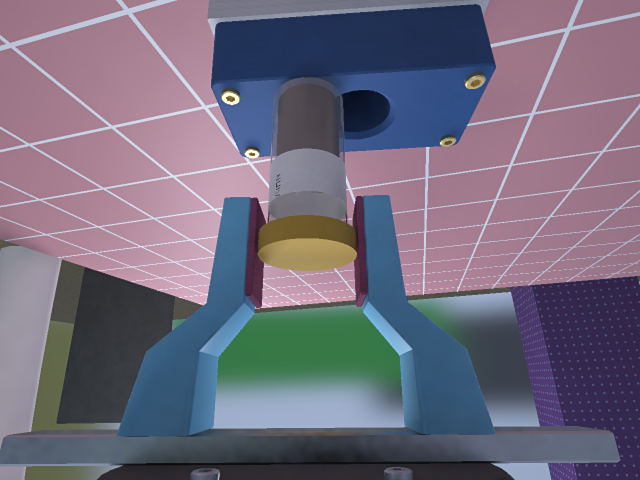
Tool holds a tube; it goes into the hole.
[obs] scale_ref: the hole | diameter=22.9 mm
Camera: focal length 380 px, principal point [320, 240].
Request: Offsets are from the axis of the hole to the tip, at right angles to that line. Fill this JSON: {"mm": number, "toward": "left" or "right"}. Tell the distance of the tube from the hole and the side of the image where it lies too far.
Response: {"mm": 16.4, "toward": "left"}
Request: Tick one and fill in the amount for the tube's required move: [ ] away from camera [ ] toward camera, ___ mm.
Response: Away from camera, 14.0 mm
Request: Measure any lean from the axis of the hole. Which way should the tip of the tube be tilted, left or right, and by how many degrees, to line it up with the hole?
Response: Left, 2 degrees
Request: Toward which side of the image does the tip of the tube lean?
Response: Right
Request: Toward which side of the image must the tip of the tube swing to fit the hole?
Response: Left
